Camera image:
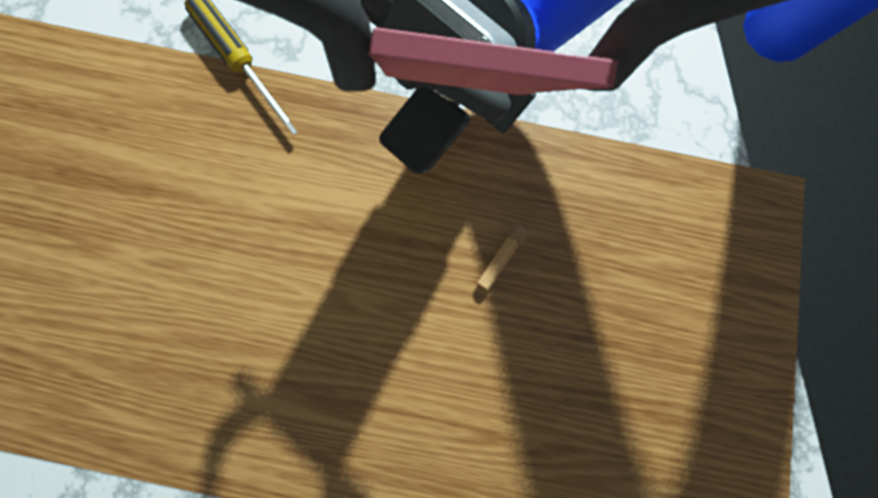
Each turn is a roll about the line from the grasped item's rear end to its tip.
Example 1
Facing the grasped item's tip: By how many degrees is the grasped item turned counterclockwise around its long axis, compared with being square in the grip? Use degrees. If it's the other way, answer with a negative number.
+8
